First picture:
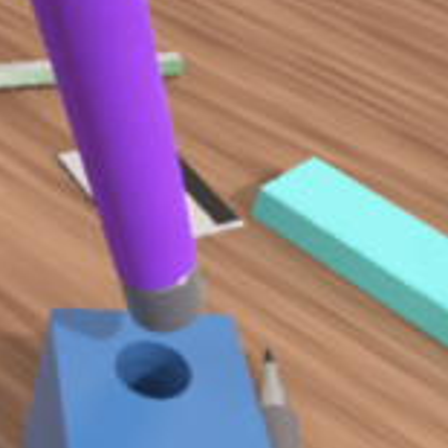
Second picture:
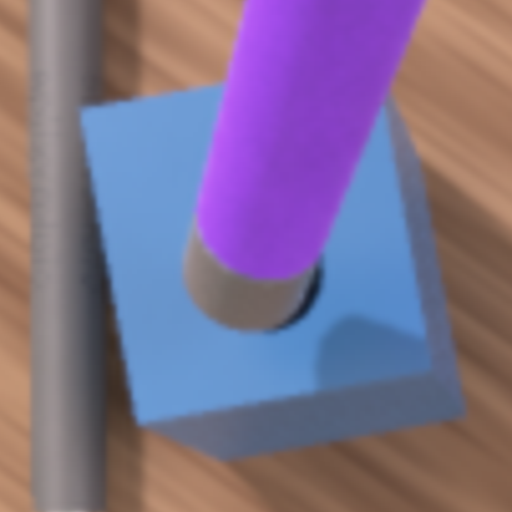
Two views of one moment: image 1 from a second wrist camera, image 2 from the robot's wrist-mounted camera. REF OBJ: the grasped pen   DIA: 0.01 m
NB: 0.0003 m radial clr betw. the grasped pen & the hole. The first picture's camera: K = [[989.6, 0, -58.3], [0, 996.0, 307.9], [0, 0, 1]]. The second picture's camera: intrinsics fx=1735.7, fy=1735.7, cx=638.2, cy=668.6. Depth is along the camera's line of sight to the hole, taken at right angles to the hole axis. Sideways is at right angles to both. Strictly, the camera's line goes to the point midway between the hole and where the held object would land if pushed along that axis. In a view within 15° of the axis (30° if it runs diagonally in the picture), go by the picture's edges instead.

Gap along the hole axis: 9.7 mm
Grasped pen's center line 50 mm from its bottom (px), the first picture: (91, 11)
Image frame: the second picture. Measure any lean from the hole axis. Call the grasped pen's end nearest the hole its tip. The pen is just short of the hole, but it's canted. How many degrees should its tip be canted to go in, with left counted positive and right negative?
-20°
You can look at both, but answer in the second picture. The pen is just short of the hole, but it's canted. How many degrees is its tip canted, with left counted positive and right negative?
+20°
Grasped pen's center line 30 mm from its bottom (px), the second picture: (305, 89)
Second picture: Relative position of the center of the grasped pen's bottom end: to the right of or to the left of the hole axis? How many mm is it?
Right, 0.4 mm
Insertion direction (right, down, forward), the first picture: [-0.07, 0.70, 0.71]
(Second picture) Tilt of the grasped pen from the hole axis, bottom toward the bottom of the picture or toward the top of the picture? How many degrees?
Down, 13°
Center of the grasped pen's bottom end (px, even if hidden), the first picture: (166, 304)
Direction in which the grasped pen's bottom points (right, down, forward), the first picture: [0.32, 0.54, 0.78]
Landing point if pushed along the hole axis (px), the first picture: (150, 354)
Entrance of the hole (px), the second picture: (263, 272)
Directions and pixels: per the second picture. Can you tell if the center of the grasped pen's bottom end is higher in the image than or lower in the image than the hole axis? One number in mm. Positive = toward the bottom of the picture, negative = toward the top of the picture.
2.7
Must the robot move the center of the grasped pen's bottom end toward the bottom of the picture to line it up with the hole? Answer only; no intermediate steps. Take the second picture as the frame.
No
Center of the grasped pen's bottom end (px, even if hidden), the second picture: (242, 280)
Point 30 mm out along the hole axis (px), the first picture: (210, 197)
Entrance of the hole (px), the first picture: (152, 369)
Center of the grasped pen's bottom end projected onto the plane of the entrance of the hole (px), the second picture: (267, 304)
